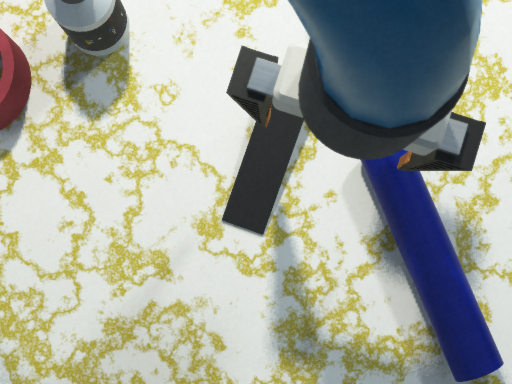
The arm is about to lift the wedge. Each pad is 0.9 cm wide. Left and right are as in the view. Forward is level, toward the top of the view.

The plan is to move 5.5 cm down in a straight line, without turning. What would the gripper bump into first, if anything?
The plastic rod
